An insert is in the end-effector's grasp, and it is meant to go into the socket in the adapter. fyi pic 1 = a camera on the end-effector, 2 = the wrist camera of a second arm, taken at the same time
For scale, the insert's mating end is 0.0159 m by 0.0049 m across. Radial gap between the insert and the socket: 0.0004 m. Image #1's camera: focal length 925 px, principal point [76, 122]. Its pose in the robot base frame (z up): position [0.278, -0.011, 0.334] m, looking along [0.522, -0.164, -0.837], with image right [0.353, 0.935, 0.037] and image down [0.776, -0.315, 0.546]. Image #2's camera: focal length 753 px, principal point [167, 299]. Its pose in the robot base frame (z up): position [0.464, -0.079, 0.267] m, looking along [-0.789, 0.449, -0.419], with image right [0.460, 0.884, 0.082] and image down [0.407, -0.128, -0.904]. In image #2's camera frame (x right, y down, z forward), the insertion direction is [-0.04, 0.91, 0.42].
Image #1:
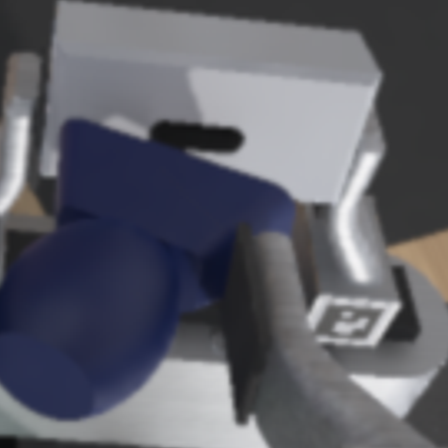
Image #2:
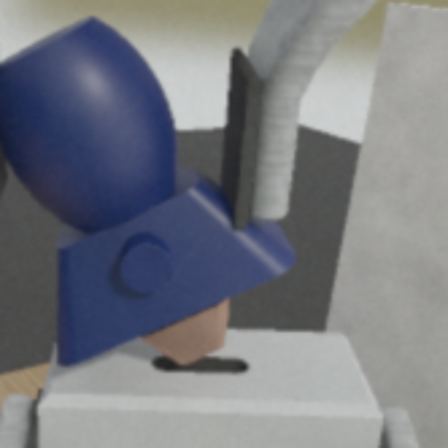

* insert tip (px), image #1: [195, 161]
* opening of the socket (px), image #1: [196, 137]
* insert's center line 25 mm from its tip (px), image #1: [134, 246]
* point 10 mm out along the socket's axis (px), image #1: [202, 172]
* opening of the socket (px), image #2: [200, 364]
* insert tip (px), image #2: [202, 353]
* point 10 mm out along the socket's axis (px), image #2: [204, 311]
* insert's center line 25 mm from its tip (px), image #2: [136, 224]
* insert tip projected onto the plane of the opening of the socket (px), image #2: [200, 372]
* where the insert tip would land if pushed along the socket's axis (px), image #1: [193, 149]

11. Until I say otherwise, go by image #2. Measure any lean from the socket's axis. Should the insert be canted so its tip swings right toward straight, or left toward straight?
Left

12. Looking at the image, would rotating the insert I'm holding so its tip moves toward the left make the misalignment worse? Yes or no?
No

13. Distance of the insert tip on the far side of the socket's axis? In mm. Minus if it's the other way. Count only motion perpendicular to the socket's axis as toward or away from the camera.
-2.5

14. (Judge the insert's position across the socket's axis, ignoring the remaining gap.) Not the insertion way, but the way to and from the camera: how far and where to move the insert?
2.5 mm farther from the camera

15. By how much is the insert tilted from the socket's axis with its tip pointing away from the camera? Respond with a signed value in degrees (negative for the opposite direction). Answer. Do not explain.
5

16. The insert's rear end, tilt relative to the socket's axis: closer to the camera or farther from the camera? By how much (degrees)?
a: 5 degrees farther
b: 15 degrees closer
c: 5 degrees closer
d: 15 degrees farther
c

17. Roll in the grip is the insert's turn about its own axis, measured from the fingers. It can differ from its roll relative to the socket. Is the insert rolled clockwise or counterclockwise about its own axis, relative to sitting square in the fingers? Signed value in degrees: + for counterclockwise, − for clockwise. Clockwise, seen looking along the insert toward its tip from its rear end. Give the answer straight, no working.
0

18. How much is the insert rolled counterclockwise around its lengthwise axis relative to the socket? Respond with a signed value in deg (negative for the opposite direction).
3

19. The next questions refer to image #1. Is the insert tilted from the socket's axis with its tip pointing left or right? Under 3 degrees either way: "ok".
right

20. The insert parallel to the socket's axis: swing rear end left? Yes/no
no
